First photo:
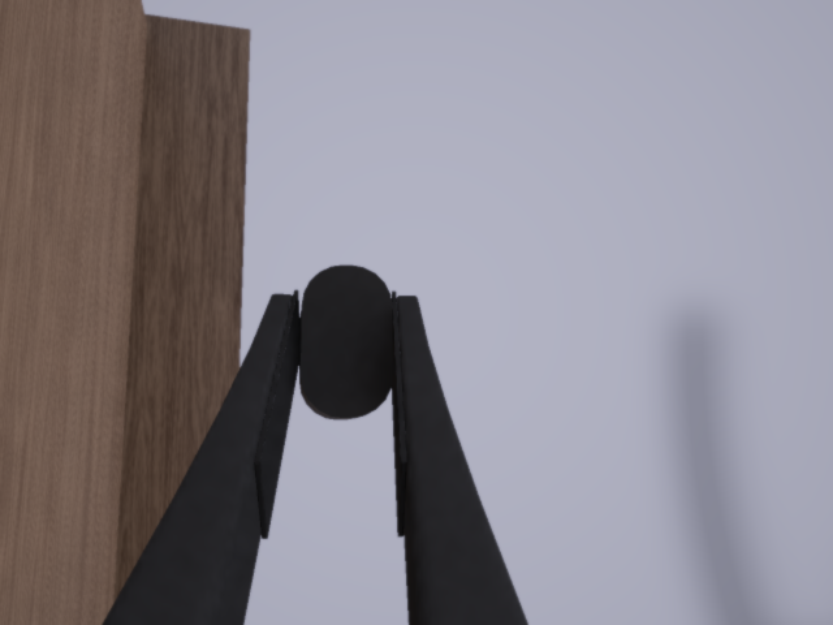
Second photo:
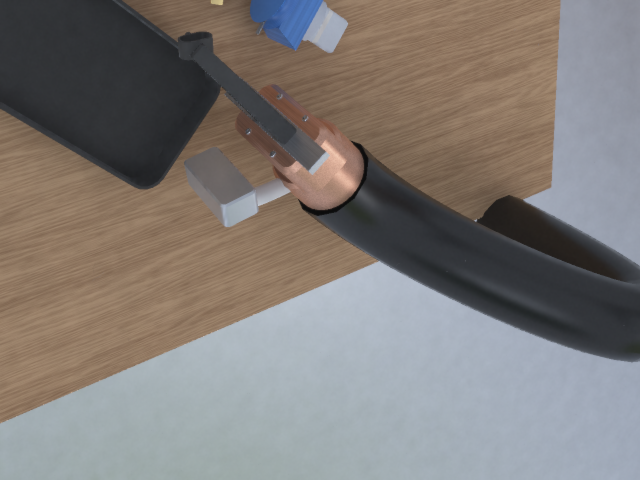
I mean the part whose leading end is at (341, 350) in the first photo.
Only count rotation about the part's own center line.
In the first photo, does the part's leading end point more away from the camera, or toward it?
Away
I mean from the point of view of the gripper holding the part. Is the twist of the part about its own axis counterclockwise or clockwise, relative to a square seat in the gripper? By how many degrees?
Counterclockwise, 1 degree
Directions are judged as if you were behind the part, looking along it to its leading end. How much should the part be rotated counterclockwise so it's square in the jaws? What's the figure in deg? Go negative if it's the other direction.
-1
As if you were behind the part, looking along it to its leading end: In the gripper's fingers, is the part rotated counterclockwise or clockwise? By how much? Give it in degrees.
Counterclockwise, 1 degree
